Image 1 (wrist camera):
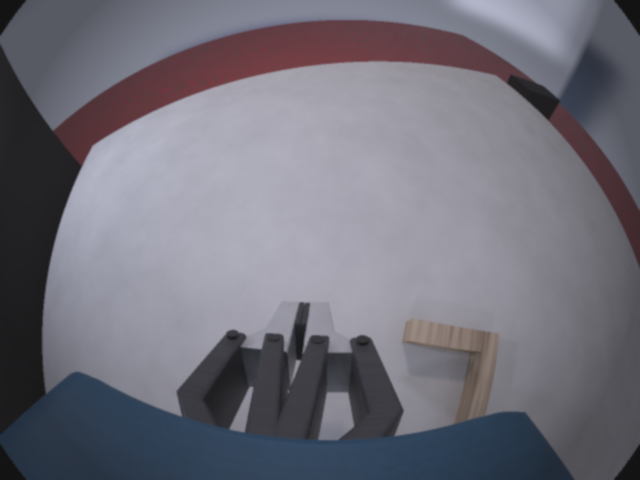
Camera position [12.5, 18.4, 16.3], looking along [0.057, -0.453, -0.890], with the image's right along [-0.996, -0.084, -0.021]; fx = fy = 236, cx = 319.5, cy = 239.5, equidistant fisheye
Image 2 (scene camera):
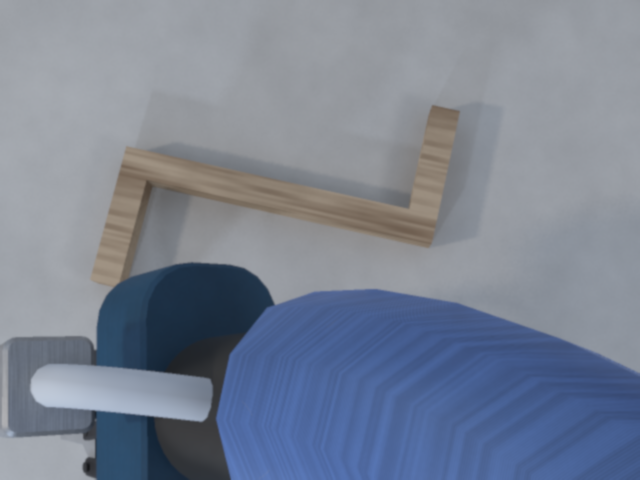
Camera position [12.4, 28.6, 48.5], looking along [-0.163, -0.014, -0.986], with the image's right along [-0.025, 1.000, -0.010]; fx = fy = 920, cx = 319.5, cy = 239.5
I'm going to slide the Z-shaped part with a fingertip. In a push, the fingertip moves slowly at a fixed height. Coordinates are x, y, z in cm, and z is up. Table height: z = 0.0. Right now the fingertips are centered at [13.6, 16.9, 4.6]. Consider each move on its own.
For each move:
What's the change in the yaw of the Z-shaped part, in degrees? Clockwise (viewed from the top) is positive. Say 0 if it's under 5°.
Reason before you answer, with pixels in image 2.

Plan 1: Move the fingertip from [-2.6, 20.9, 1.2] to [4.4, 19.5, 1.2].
Center of mass: [278, 197]
Path: [193, 104] to [159, 233]
Looking along the push, its line passes 5.5 cm right of the center of mass.
Pushing on the right turns it counterclockwise.
Answer: -23

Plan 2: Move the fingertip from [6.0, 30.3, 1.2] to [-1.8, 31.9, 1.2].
Center of mass: [278, 197]
Path: [366, 268] to [399, 123]
Looking along the push, its line passes 5.4 cm right of the center of mass.
Pushing on the right turns it counterclockwise.
Answer: -32
